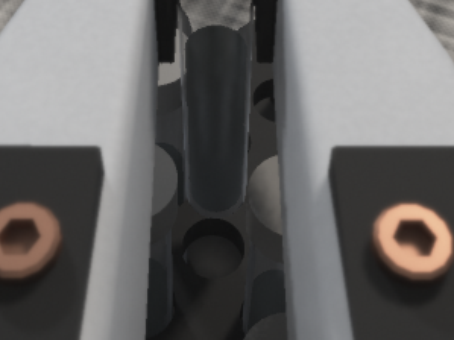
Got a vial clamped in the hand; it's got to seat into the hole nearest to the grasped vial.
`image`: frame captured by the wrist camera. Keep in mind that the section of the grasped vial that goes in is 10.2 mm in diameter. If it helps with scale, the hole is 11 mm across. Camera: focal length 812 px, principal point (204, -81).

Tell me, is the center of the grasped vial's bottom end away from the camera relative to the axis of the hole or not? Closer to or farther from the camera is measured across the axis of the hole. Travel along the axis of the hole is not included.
Yes
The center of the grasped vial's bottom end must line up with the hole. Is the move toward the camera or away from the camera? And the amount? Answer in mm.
Toward, 4.3 mm
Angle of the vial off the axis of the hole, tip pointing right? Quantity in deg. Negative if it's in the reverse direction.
1.4
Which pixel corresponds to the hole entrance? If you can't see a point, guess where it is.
(213, 247)
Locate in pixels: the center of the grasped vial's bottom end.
(216, 193)
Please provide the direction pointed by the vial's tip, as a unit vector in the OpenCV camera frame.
[0.01, 0.76, 0.65]
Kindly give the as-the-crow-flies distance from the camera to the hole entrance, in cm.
15.2 cm
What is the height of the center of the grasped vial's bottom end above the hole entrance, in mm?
10.3 mm
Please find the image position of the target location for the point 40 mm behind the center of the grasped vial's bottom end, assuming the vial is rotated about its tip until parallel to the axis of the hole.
(222, 38)
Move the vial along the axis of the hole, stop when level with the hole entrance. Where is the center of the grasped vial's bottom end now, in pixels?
(214, 224)
